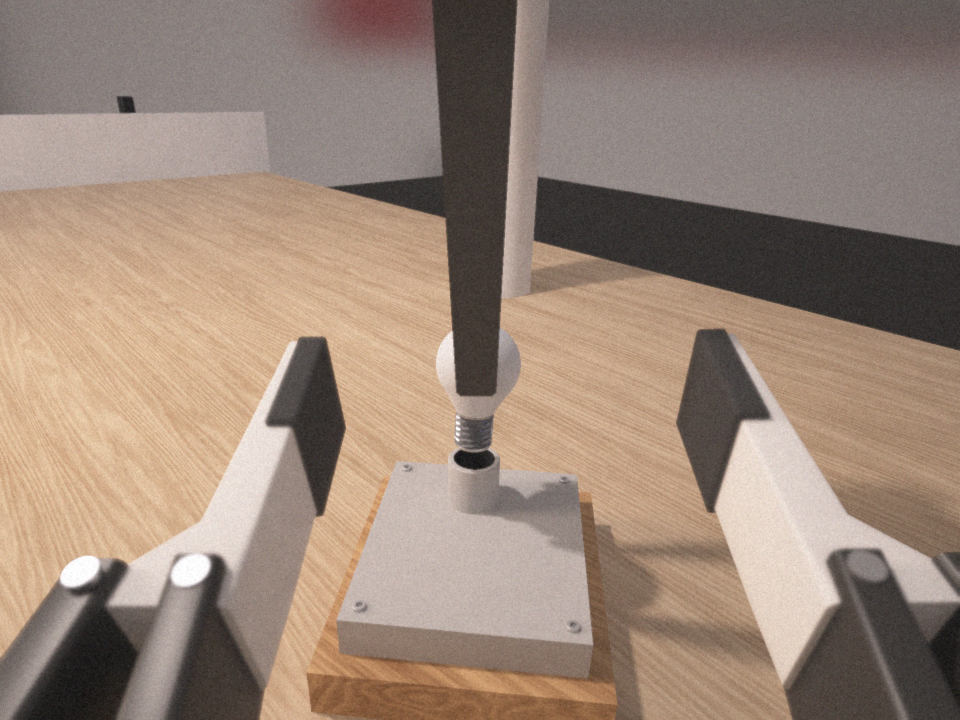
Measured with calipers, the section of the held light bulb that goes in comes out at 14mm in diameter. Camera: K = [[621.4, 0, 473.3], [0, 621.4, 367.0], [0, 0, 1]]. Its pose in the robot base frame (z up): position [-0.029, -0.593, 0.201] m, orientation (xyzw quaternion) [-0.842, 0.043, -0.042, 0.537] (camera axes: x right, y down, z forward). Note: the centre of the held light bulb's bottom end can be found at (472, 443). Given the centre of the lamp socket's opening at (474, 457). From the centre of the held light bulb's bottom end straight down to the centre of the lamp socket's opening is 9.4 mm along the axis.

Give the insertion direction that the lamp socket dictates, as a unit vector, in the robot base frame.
[0.00, 0.00, -1.00]
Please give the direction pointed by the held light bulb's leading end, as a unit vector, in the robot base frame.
[-0.04, -0.01, -1.00]
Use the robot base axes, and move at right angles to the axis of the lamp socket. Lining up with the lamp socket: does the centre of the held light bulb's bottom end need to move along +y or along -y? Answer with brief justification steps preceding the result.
Move right ≈ 0.7 mm, along [0.99, -0.13, 0.00]
Move to the far side ≈ 4.7 mm, along [0.13, 0.99, 0.00]
y: 0.7 × -0.13 + 4.7 × 0.99 = 4.6 mm
Answer: +y
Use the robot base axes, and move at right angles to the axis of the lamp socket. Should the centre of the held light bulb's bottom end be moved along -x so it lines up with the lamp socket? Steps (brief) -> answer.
Move right ≈ 0.7 mm, along [0.99, -0.13, 0.00]
Move to the far side ≈ 4.7 mm, along [0.13, 0.99, 0.00]
x: 0.7 × 0.99 + 4.7 × 0.13 = 1.3 mm
Answer: no
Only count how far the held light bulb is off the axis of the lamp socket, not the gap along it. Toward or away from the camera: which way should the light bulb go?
Away from the camera
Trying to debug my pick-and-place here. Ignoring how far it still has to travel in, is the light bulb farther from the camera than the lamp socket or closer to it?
Closer
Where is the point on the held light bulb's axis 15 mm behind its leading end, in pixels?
(475, 406)
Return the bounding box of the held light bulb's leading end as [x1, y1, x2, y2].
[454, 433, 491, 452]
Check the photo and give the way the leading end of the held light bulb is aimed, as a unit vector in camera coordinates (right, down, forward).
[-0.06, 0.91, 0.40]
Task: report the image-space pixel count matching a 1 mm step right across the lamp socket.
2.7
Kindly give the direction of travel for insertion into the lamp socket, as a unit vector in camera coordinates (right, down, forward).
[-0.03, 0.91, 0.42]
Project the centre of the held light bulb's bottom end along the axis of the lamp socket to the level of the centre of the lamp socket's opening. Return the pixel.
(472, 465)
